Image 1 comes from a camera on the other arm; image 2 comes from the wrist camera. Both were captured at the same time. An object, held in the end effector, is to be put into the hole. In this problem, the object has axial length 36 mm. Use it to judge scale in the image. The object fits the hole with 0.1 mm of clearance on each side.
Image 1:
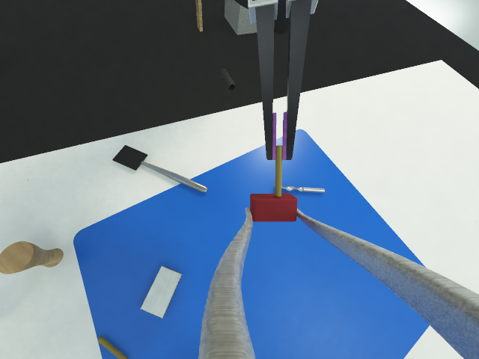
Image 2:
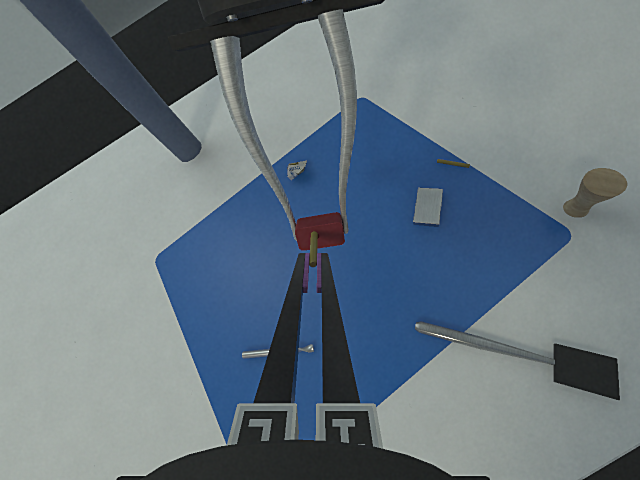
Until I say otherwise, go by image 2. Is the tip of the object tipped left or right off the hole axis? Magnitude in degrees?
0°
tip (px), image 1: (278, 196)
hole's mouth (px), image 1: (276, 196)
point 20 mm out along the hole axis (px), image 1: (277, 169)
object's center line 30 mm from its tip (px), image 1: (279, 154)
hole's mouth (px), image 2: (316, 236)
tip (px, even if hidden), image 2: (314, 234)
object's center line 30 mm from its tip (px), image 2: (313, 258)
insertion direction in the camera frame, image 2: [0.01, -0.51, 0.86]
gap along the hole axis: 1 mm
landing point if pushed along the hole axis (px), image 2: (314, 233)
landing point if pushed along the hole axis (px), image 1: (278, 197)
